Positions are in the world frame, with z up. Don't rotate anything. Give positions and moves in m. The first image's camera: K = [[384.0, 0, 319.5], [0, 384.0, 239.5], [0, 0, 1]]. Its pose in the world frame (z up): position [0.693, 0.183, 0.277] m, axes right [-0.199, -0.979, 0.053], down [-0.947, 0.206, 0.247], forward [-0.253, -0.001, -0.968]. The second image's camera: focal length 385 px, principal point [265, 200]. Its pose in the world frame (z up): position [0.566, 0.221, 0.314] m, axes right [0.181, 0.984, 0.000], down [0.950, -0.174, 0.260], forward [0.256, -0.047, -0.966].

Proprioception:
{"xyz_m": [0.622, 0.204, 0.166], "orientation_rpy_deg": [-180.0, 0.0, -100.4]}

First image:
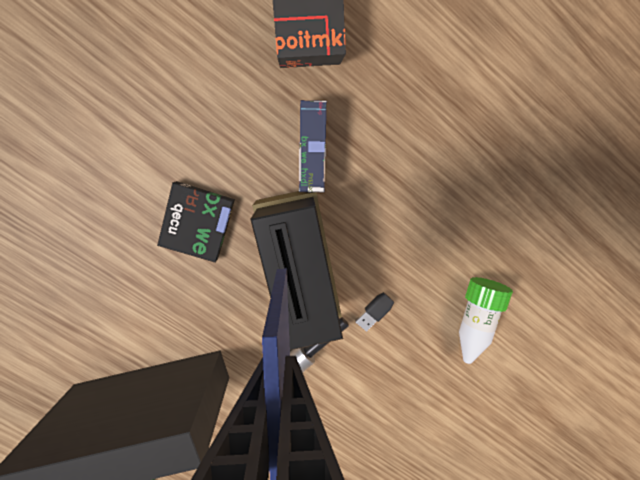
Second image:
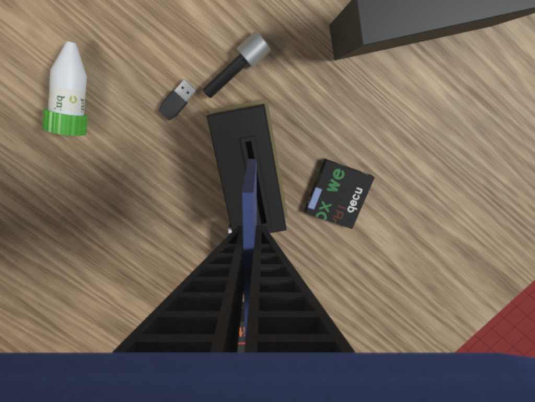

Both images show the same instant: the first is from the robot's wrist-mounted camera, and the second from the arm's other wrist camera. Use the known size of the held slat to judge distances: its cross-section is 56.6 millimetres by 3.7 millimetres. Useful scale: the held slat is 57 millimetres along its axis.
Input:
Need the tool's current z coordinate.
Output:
0.166

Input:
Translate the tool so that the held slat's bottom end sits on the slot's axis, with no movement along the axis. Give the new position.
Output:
[0.622, 0.204, 0.166]
